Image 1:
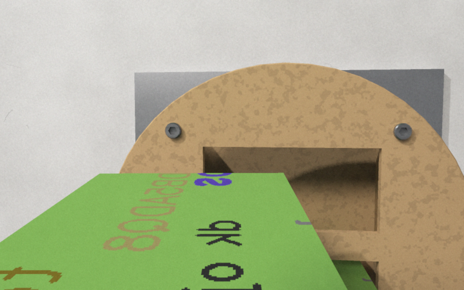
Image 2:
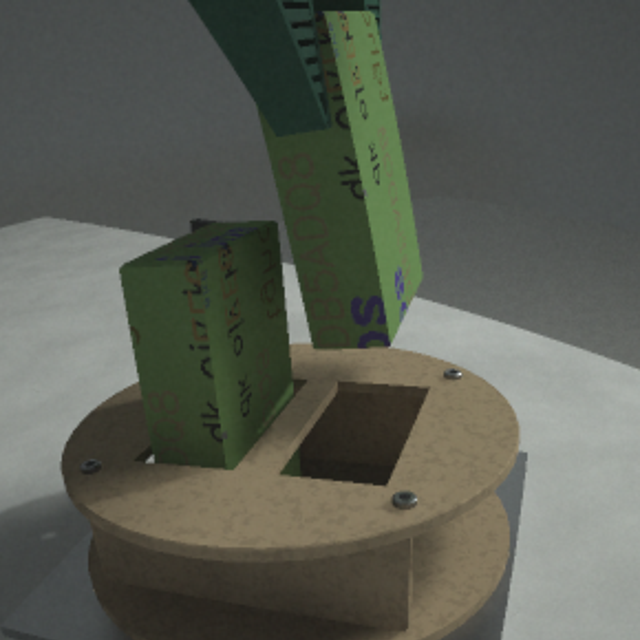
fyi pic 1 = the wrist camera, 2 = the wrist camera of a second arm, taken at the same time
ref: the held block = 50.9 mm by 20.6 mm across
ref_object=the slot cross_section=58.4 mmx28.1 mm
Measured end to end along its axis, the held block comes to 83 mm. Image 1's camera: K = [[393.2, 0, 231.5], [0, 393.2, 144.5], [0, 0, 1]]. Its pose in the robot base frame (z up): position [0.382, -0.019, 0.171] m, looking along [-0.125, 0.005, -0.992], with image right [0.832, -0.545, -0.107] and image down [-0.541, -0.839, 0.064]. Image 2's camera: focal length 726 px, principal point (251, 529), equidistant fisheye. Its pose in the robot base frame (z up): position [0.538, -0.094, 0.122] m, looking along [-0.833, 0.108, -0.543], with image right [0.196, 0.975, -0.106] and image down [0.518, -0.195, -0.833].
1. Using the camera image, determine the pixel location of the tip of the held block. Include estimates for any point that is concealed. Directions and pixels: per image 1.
(192, 207)
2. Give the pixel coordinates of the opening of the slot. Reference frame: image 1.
(289, 189)
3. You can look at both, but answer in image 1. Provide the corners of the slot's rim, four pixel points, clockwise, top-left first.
(202, 146), (381, 148), (379, 234), (203, 228)
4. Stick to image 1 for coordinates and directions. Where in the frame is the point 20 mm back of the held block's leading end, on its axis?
(183, 235)
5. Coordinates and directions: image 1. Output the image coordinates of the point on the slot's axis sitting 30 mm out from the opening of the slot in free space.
(294, 210)
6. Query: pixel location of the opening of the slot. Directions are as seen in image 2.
(358, 425)
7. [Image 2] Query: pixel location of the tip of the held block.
(373, 312)
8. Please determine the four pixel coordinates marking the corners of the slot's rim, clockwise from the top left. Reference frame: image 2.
(337, 381), (430, 387), (386, 486), (269, 474)
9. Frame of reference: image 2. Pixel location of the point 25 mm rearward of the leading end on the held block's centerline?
(358, 228)
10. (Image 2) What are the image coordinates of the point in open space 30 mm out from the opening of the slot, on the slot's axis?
(353, 315)
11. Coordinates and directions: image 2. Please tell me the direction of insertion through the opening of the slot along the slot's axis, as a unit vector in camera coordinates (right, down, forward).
[0.11, 0.83, 0.54]
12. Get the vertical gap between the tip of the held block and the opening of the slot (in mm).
22.5
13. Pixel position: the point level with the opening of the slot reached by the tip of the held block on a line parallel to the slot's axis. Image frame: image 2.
(376, 385)
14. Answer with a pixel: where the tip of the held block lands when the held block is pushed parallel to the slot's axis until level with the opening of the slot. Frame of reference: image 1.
(206, 193)
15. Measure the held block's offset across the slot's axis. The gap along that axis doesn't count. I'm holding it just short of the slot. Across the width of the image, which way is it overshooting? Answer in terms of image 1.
To the left.
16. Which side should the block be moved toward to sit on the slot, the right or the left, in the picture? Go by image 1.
right
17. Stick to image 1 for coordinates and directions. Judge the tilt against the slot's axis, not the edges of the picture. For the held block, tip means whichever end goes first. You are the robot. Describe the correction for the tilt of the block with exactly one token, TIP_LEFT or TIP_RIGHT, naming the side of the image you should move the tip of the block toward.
TIP_RIGHT
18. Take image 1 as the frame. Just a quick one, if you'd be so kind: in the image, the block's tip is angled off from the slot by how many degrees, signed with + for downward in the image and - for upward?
-5.5°
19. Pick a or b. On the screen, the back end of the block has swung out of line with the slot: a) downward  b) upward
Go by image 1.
a
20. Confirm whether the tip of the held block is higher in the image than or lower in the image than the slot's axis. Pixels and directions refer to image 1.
lower
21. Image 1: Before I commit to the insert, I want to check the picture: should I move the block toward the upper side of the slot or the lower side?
Move it toward the upper side in the picture.
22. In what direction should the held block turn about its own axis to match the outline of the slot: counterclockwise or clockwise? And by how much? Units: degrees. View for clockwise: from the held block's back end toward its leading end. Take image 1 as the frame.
0.0°
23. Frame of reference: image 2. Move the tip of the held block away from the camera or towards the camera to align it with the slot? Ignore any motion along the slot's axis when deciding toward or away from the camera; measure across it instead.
towards
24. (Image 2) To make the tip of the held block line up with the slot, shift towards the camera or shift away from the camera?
towards
